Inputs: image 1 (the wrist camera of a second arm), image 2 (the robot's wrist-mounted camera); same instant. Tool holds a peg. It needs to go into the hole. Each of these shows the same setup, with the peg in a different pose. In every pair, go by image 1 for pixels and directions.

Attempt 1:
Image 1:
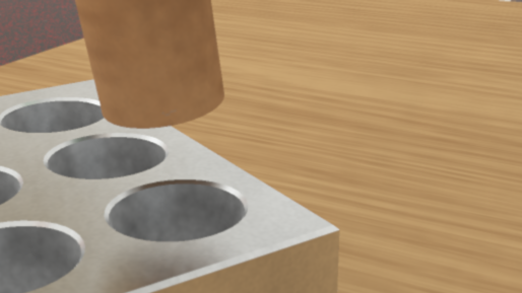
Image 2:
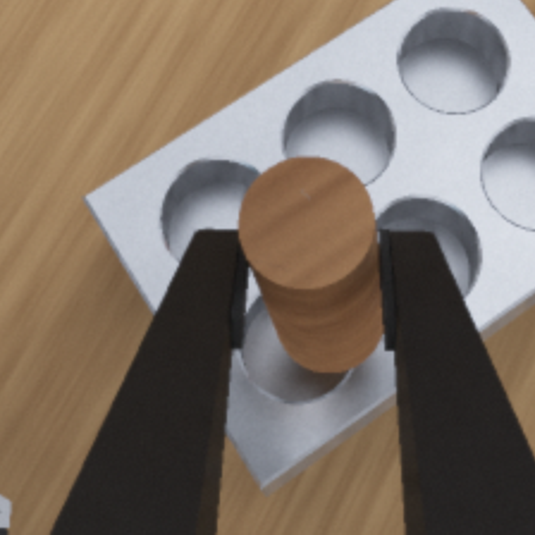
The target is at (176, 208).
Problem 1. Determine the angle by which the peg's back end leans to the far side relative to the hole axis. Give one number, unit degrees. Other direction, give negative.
-4
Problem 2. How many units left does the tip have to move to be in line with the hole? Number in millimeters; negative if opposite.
-0.7
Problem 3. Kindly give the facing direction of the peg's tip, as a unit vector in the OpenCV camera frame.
[0.10, 0.83, 0.55]

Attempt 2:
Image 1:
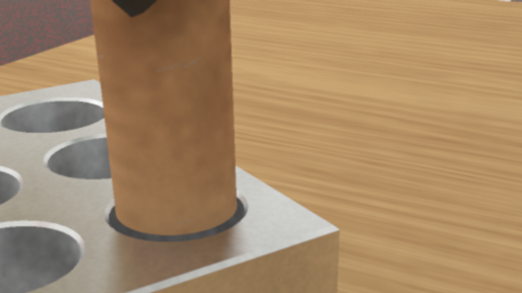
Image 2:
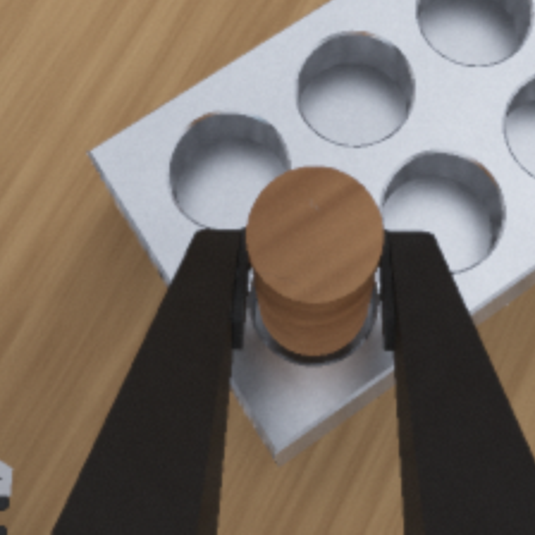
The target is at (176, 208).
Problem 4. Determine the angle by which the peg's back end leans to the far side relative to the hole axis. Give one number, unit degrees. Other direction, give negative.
0
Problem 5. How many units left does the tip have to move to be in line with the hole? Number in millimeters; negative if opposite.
0.0
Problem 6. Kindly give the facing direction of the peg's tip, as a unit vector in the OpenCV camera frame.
[0.01, 0.87, 0.49]

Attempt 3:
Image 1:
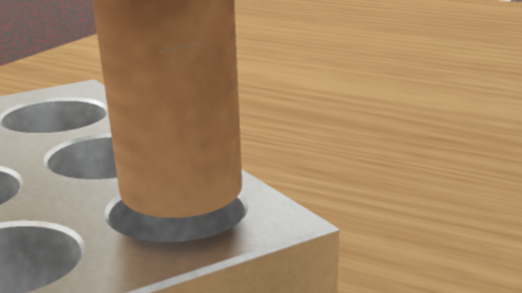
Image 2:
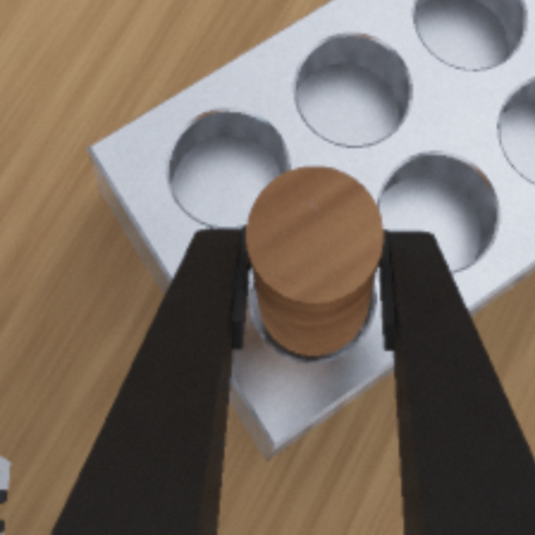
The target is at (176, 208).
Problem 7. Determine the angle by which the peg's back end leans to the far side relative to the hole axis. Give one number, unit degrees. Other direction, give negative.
-4
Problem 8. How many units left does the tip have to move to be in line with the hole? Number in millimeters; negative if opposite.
0.9
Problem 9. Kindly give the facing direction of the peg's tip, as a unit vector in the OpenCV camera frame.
[0.02, 0.84, 0.55]

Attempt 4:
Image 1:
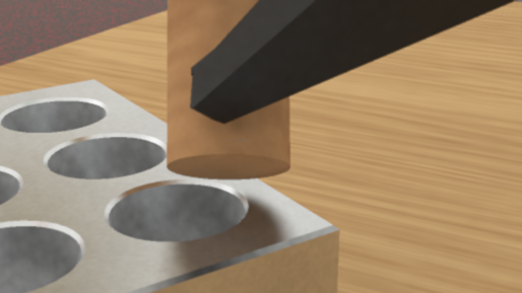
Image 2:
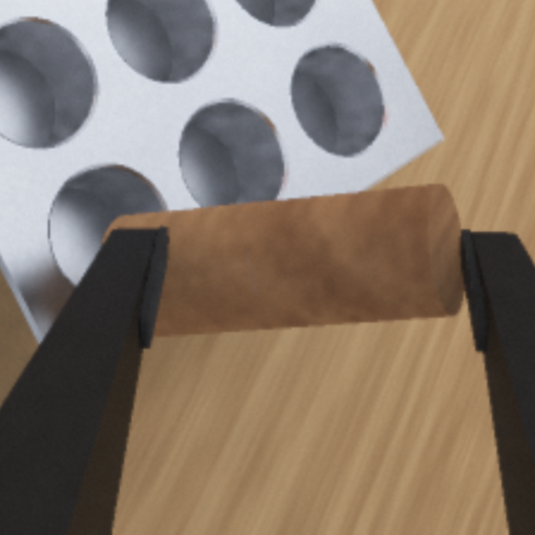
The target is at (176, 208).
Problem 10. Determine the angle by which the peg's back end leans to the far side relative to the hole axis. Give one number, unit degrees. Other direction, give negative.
35
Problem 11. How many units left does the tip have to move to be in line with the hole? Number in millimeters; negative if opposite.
7.6
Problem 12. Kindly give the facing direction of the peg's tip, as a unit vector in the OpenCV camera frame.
[0.01, 1.00, -0.10]

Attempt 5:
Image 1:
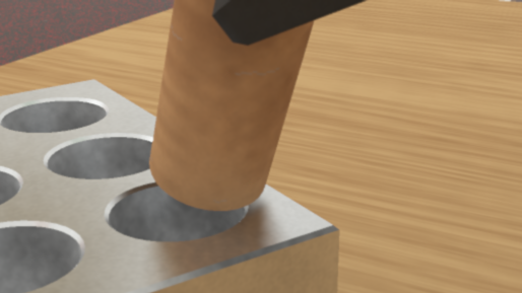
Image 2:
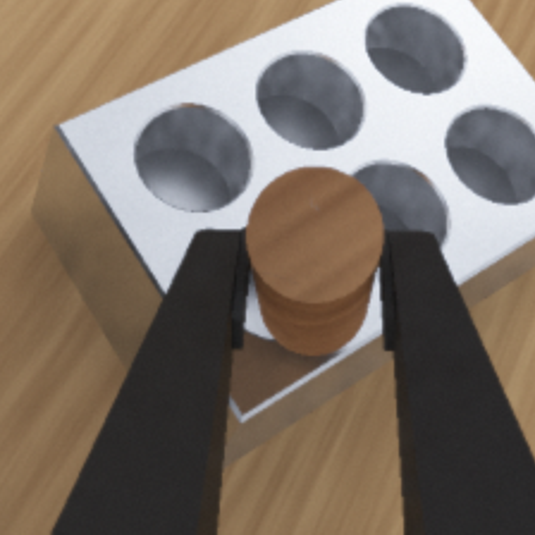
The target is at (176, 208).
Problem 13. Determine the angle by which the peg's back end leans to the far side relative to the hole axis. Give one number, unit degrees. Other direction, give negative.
-18
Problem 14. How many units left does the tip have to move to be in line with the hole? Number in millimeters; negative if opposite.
4.9
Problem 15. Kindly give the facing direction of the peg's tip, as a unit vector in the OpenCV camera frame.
[-0.23, 0.68, 0.69]

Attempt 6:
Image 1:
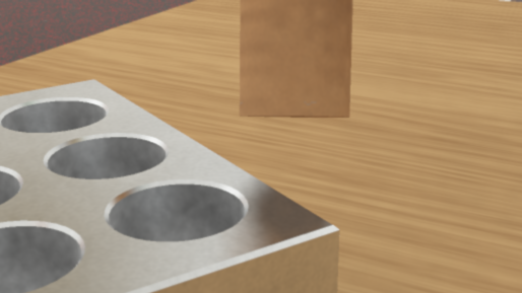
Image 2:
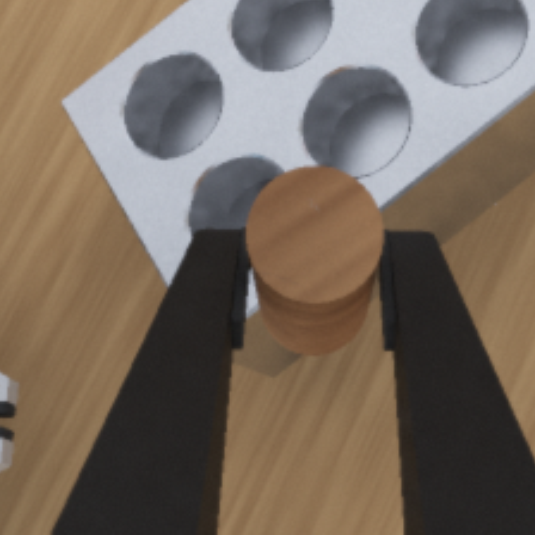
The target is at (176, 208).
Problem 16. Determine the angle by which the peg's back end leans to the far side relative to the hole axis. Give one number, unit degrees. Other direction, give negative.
20
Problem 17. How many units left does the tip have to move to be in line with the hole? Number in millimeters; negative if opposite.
18.0
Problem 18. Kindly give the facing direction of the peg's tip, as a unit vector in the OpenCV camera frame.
[-0.01, 0.99, 0.16]
